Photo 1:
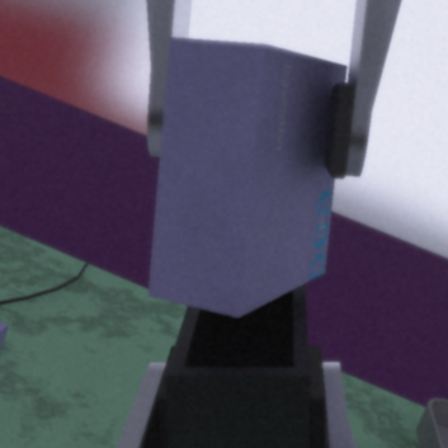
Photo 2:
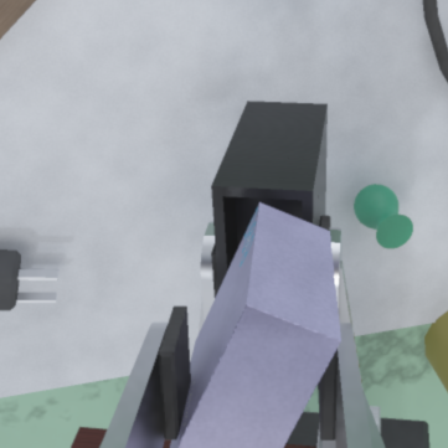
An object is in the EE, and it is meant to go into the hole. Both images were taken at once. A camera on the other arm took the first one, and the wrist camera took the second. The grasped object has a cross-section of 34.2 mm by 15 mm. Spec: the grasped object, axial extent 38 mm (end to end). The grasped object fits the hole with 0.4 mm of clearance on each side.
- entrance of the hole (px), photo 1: [245, 313]
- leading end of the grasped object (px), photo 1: [245, 283]
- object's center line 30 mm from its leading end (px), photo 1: [264, 101]
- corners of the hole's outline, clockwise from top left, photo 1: [209, 273], [292, 273], [294, 367], [183, 367]
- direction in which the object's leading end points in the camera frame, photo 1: [-0.10, 0.99, 0.10]
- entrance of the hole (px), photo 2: [264, 269]
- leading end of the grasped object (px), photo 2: [260, 287]
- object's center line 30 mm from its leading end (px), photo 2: [251, 380]
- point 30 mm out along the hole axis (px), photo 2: [238, 375]
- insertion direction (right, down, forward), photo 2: [0.10, -0.45, 0.89]
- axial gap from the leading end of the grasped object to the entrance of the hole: 5.5 mm
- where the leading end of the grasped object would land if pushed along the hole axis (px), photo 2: [264, 270]
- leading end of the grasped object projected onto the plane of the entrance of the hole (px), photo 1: [246, 314]

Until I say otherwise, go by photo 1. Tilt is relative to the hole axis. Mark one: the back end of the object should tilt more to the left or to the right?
left

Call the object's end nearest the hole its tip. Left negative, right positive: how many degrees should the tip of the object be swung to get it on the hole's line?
6°

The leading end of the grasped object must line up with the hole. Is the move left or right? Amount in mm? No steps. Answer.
left, 0.1 mm

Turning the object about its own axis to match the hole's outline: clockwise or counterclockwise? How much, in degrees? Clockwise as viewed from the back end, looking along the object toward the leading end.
counterclockwise, 24 degrees

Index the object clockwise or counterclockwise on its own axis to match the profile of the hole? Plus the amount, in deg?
counterclockwise, 24 degrees

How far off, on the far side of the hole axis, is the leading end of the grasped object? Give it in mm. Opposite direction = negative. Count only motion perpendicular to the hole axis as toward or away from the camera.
-0.2

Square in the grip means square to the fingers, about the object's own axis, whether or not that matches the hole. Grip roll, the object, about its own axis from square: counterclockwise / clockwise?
clockwise

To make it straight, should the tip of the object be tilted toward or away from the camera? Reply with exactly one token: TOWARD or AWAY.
AWAY

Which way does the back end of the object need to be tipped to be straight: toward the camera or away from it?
The back end needs to be tipped toward the camera.

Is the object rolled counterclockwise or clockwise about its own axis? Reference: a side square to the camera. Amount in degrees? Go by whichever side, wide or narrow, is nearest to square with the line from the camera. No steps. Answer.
clockwise, 25 degrees

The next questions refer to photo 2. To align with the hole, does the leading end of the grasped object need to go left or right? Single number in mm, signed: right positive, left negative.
-0.1
